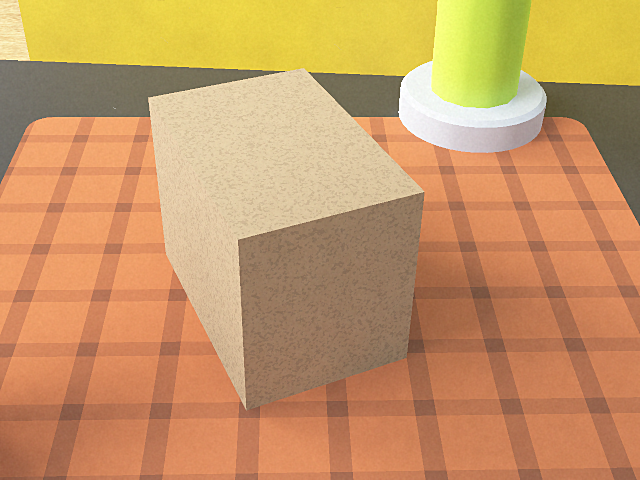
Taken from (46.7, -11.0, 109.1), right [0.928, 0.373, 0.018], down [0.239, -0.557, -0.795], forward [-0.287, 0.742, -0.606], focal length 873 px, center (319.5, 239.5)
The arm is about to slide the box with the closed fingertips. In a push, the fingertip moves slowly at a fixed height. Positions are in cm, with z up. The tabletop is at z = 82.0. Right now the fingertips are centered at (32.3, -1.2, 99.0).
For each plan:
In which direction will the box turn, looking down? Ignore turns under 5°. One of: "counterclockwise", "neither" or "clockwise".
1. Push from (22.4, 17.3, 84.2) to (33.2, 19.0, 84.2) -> clockwise
